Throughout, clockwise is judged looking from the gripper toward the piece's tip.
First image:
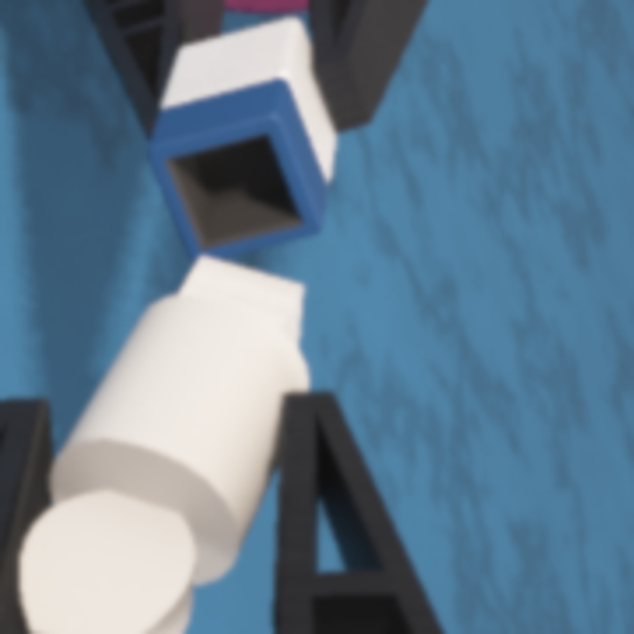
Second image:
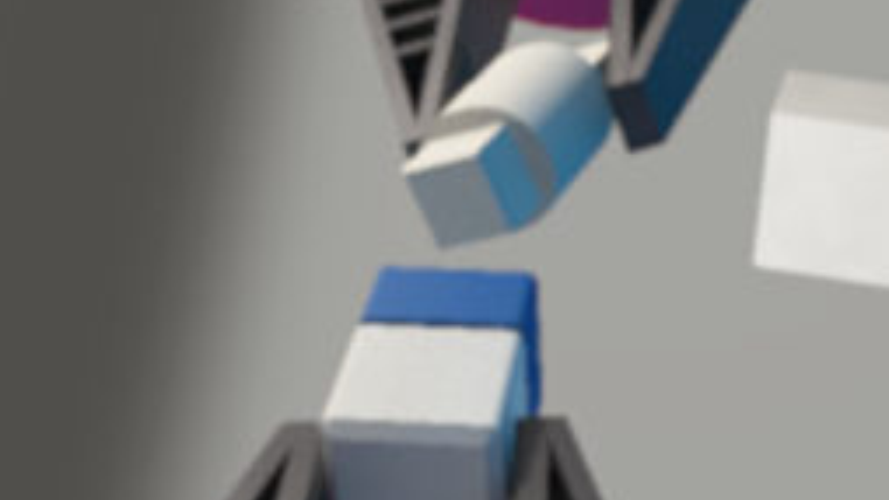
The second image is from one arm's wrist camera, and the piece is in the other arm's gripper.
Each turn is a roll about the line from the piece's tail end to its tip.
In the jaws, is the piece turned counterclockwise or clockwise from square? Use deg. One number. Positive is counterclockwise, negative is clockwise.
-6
